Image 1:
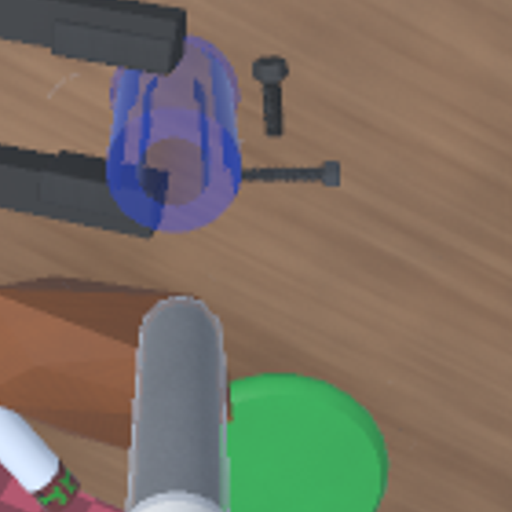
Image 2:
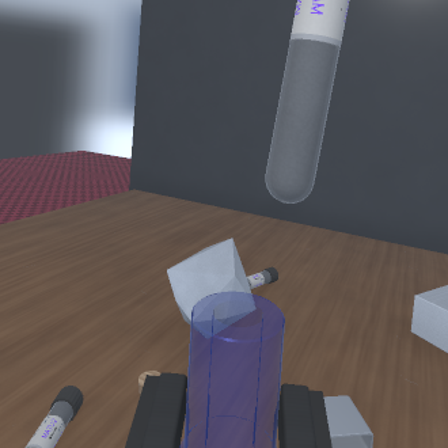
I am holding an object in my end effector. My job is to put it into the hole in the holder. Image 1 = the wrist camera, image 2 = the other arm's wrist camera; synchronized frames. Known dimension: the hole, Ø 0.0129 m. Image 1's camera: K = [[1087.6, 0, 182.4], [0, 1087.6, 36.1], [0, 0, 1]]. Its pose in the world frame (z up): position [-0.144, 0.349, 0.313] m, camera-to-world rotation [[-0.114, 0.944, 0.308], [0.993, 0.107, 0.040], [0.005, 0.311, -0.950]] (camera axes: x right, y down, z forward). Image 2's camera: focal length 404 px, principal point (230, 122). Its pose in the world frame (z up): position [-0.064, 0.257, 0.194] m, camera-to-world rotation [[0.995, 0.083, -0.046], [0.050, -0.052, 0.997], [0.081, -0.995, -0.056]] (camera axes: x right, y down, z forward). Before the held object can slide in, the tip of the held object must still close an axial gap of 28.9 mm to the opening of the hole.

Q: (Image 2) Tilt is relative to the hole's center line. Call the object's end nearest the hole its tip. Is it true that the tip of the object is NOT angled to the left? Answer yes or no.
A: no
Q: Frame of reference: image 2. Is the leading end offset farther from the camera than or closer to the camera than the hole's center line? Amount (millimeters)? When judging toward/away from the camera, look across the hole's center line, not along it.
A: farther, 3 mm
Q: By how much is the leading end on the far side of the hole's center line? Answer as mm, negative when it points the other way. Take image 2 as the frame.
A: +3
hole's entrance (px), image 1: (174, 172)
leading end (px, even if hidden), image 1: (181, 313)
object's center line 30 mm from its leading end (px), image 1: (178, 464)
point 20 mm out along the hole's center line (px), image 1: (173, 224)
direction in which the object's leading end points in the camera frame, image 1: [0.01, -0.40, 0.92]
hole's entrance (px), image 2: (238, 313)
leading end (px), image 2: (285, 201)
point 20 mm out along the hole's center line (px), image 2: (243, 236)
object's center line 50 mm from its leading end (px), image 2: (321, 6)
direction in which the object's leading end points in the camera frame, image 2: [-0.17, 0.98, 0.07]
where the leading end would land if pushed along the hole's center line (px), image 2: (277, 311)
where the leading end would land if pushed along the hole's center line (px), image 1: (181, 226)
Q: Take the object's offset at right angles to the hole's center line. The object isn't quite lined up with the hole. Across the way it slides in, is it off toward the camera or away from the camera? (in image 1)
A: away
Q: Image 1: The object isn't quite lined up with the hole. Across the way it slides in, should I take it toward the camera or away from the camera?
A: toward
